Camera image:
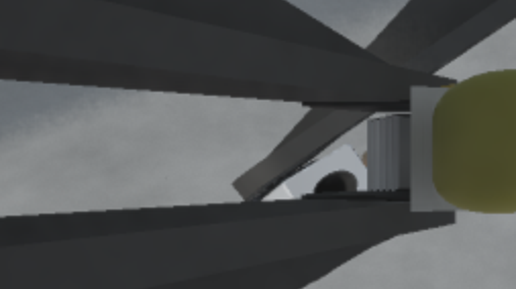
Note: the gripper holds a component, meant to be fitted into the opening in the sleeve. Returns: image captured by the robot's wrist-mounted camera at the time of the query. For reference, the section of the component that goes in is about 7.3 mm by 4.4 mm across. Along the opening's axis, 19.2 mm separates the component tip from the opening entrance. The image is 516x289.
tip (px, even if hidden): [379, 159]
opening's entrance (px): [335, 189]
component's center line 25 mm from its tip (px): [435, 153]
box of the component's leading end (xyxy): [363, 149, 395, 168]
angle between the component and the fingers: 52 degrees
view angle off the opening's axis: 22 degrees
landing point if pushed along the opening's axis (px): [342, 184]
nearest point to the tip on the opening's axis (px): [372, 164]
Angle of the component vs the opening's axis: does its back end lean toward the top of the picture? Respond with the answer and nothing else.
no
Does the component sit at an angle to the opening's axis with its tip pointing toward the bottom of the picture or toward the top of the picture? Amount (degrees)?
12 degrees up
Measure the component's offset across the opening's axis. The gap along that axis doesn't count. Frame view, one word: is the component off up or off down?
up
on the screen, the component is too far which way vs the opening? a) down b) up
b
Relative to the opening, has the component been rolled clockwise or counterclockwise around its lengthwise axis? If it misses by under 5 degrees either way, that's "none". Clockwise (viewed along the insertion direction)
clockwise
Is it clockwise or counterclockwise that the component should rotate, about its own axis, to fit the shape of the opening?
counterclockwise
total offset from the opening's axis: 2 mm
